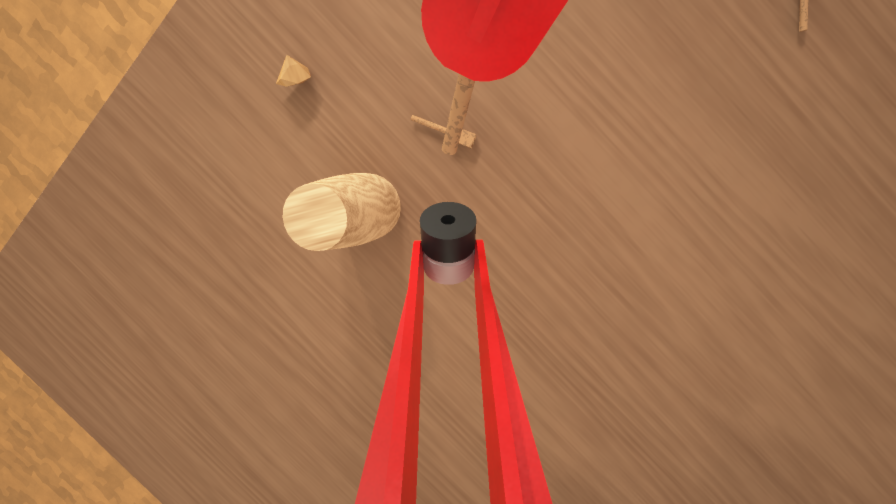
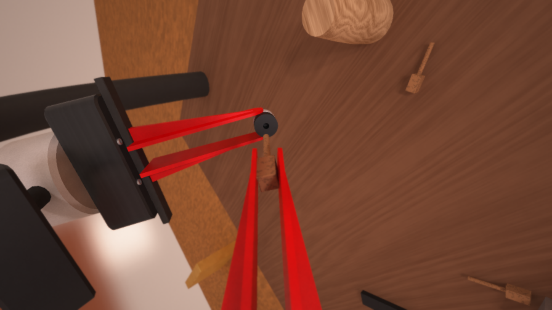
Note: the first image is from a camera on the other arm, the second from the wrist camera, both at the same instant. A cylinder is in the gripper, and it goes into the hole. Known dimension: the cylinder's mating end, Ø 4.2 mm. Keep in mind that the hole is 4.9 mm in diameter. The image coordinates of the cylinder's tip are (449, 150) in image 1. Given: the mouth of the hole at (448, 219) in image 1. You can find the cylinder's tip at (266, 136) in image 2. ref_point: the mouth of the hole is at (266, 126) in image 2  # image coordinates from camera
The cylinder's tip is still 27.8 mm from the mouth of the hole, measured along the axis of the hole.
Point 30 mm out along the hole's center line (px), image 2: (269, 135)
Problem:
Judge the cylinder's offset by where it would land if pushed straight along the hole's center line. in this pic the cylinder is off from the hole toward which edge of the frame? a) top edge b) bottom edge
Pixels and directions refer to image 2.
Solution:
b
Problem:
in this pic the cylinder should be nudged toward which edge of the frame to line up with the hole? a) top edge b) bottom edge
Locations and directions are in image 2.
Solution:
a
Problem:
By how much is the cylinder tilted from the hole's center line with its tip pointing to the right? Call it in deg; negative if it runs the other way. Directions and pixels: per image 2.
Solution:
4
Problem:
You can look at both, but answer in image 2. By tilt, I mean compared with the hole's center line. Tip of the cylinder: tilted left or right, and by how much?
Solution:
Right by 4°
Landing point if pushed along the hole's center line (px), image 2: (263, 127)
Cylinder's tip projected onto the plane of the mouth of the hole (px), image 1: (450, 224)
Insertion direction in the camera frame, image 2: [-0.12, -0.33, 0.94]
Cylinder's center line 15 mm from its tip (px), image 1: (461, 101)
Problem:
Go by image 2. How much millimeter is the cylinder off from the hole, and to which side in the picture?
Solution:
2 mm to the left
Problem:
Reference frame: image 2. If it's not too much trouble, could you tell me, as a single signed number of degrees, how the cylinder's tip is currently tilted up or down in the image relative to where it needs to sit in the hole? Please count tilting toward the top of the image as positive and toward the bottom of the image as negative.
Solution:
+13°
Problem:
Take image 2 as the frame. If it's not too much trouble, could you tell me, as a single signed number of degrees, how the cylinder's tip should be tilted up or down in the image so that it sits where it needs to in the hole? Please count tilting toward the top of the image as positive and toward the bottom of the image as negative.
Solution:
-13°
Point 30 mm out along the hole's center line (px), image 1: (446, 138)
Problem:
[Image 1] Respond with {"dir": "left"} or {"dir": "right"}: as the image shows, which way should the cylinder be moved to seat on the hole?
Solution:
{"dir": "left"}
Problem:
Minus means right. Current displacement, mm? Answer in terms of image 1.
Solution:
-1 mm
